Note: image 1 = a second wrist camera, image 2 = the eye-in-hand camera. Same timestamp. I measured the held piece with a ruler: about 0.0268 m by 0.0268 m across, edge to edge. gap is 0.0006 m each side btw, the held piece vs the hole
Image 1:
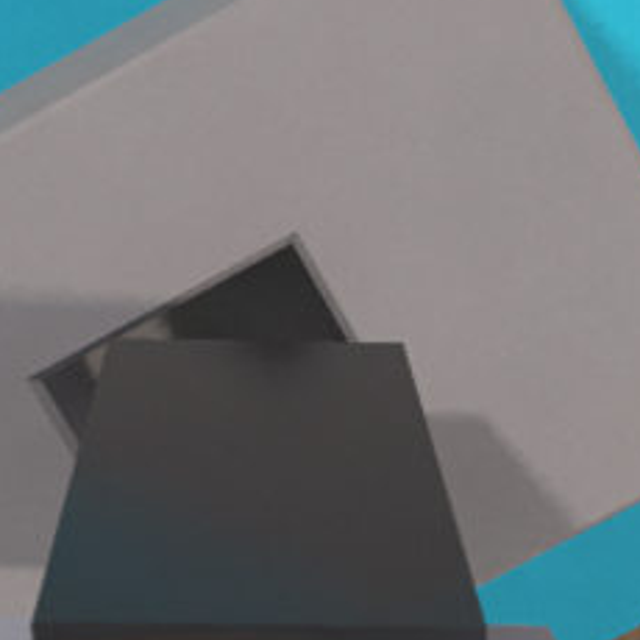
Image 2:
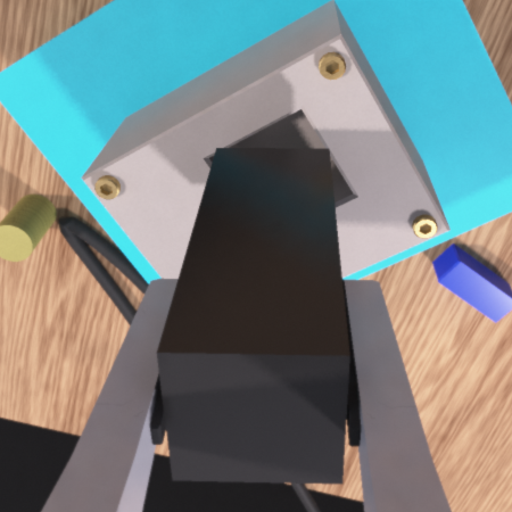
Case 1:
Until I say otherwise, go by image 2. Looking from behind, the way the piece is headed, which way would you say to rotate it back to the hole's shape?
Counterclockwise.
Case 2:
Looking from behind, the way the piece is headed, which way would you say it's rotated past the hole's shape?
Clockwise.
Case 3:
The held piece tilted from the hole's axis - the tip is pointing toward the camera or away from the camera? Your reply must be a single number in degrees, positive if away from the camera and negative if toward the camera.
-1
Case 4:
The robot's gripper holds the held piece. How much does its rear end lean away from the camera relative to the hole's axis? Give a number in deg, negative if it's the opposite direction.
+1
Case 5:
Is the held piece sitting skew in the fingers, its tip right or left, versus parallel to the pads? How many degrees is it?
Right, 1°
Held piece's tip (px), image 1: (253,480)
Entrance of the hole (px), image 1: (236,434)
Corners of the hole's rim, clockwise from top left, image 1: (39,383), (292,244), (430,485), (182,617)
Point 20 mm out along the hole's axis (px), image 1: (237,509)
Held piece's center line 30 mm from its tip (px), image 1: (254,610)
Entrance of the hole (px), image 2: (281,177)
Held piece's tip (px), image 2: (273,196)
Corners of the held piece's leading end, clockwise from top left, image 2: (216,147), (329,148), (326,242), (221,241)
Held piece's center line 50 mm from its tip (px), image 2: (261,351)
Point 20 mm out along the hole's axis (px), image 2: (278,218)
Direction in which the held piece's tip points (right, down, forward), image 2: [0.03, -0.41, 0.91]
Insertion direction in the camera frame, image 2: [0.04, -0.39, 0.92]
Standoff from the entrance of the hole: 11 mm
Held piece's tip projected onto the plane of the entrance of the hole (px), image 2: (275,175)
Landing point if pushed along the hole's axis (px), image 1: (252,441)
